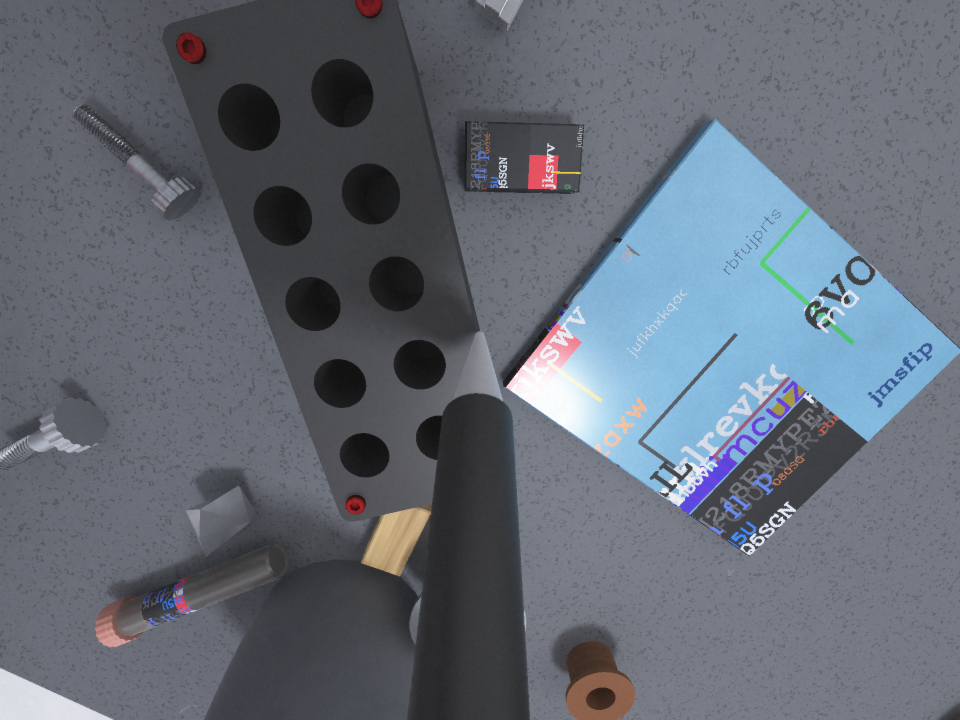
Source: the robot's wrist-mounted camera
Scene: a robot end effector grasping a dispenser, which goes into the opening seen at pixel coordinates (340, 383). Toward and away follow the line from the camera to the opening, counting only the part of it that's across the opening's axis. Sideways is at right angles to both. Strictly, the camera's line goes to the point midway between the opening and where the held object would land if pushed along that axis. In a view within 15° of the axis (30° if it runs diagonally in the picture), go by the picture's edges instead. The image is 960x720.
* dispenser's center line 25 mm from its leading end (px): (477, 403)

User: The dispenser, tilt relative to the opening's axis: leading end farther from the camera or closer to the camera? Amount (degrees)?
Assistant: 20° closer

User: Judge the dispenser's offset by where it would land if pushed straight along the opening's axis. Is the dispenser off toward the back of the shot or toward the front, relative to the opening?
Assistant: Toward the front

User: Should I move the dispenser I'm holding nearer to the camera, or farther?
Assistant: I should move it farther.
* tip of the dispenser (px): (479, 335)
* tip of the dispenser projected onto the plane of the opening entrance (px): (479, 332)
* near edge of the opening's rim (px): (348, 360)
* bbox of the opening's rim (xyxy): [313, 359, 366, 407]
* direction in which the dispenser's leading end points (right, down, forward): [0.02, -0.60, 0.80]
